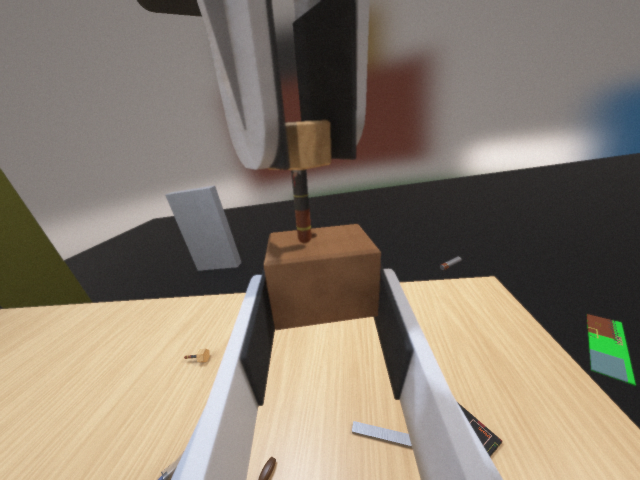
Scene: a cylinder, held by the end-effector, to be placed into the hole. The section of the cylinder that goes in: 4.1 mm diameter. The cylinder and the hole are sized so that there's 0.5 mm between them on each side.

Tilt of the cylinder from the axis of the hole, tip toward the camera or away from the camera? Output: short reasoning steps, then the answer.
If it were straight, the cylinder would be seen about 66° from end-on
It's seen about 63° from end-on
Its rear end leans 66 - 63 = 3° toward the camera, so its tip points away from the camera
Answer: Away
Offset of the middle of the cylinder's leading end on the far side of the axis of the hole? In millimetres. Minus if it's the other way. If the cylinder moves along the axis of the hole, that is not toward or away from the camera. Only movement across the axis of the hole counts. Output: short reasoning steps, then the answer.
Tip at (305, 242), hole at (308, 235)
Gap along the axis ≈ 1.1 mm
Pushed straight in, it lands at (305, 245)
Its miss has a component of 10.0 px toward the camera
Scale that way ≈ 1.25 px/mm
Offset = 10.0 / 1.25 = 8.0 mm
Answer: -8.0
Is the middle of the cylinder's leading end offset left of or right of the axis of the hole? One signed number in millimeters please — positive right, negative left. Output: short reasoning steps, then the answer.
Tip at (305, 242), hole at (308, 235)
Gap along the axis ≈ 1.1 mm
Pushed straight in, it lands at (305, 245)
Its miss has a component of 4.3 px left
Scale that way ≈ 3.13 px/mm
Offset = 4.3 / 3.13 = 1.4 mm
Answer: -1.4
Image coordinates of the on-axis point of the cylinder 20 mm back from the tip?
(299, 175)
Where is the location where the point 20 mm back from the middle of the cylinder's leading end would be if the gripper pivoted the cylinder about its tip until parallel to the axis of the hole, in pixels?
(298, 175)
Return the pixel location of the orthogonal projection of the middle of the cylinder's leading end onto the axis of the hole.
(308, 232)
